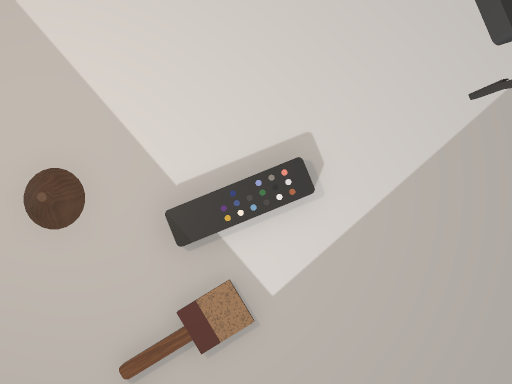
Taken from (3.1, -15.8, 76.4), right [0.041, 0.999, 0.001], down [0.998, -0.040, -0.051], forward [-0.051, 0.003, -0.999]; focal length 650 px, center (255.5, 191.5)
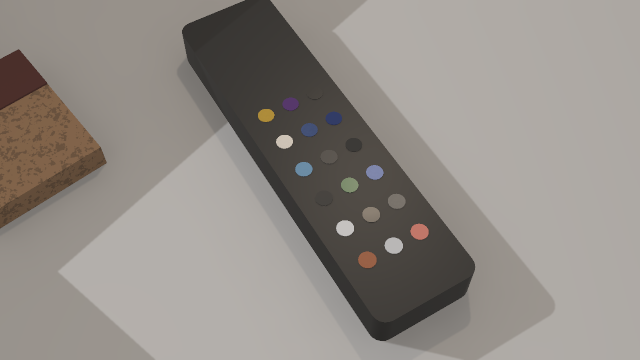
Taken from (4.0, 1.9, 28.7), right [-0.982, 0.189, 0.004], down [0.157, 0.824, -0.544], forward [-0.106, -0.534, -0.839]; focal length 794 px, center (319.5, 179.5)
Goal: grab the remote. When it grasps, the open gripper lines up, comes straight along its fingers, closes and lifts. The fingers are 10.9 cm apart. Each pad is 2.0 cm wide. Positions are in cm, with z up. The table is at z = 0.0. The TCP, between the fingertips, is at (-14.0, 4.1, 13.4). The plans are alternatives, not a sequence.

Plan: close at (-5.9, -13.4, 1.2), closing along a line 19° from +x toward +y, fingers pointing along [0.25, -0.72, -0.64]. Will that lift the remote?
No.

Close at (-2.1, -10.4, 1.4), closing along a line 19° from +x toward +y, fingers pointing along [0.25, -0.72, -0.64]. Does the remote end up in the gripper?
Yes

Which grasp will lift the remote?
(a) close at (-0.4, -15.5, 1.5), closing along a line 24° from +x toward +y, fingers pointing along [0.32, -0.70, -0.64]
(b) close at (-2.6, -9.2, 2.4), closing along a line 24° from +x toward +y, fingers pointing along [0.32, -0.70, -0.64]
(a)

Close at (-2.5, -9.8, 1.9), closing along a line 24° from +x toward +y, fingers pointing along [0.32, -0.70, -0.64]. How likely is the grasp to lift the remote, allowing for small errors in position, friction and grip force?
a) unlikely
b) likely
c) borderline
c

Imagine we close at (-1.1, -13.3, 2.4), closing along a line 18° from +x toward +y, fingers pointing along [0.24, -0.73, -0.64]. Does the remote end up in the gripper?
Yes.

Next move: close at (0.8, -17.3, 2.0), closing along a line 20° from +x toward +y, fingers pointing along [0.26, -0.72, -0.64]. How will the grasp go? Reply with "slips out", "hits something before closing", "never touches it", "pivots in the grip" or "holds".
holds

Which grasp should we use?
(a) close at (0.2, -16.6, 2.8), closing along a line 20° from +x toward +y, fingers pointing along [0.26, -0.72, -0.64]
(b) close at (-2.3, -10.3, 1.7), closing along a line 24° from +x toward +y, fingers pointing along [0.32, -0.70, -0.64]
(b)

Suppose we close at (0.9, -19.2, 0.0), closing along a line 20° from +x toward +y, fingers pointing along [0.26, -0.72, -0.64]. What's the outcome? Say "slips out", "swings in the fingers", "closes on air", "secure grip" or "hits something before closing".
hits something before closing
